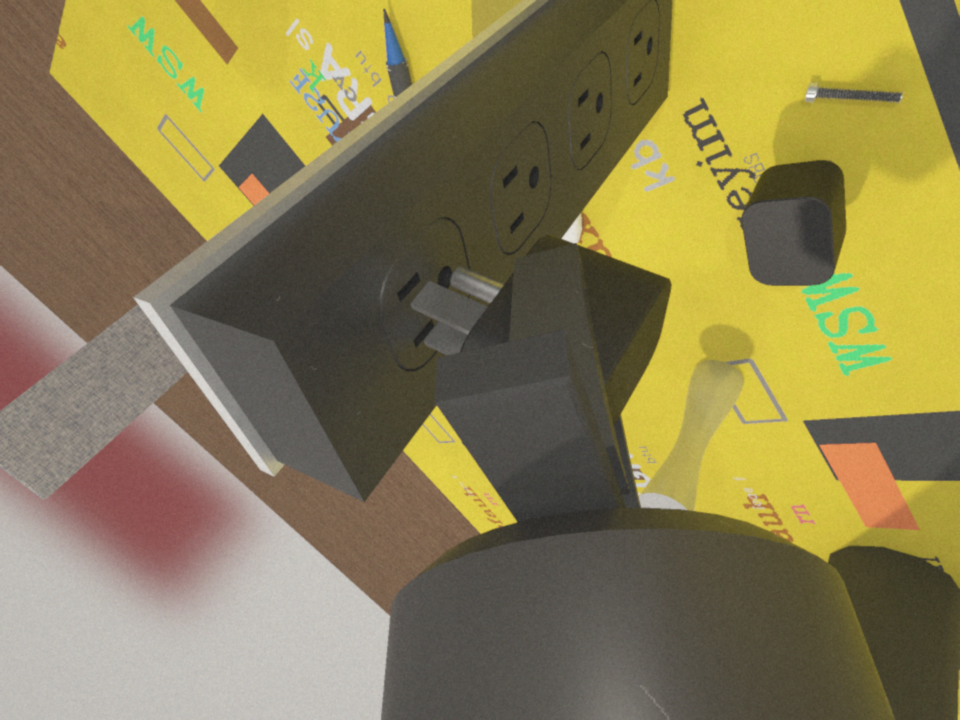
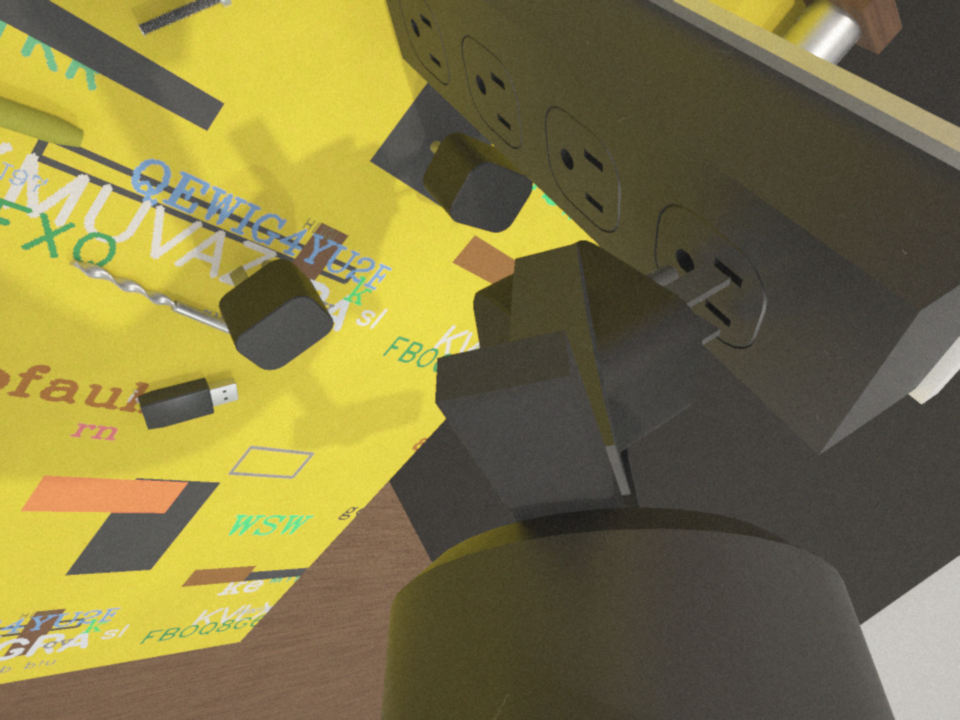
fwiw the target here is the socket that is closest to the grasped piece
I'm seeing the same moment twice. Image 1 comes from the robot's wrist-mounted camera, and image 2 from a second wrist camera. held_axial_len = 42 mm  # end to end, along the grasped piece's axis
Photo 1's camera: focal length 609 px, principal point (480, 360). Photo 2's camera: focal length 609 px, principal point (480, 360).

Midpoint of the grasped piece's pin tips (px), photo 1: (439, 295)
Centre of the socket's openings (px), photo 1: (430, 295)
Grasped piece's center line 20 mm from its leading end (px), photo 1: (523, 332)
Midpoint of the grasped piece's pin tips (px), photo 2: (693, 287)
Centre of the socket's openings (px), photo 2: (704, 278)
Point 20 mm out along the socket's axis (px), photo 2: (624, 326)
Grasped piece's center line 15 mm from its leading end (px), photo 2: (638, 318)
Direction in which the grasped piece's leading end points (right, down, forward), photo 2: [0.83, -0.45, 0.32]
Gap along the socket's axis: 2.7 mm
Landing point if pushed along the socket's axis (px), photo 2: (704, 280)
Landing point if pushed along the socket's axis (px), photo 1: (429, 292)
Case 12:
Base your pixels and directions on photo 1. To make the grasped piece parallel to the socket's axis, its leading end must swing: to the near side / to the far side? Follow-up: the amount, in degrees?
Far side, 4°
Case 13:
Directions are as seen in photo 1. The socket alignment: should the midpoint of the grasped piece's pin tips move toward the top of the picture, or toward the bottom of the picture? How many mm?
Down, 0.5 mm
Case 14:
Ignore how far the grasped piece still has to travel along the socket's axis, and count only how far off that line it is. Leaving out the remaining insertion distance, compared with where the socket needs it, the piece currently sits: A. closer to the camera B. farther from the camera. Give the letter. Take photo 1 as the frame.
A
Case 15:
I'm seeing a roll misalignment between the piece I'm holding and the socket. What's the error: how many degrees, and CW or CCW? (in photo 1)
9° CCW
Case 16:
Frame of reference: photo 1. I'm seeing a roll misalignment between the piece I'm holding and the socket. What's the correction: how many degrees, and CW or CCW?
9° CW
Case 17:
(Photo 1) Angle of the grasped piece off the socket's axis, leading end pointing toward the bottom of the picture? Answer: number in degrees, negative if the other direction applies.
-9
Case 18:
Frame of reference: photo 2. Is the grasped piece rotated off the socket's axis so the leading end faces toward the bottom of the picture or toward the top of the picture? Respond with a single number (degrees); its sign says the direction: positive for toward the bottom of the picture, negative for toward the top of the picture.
+1
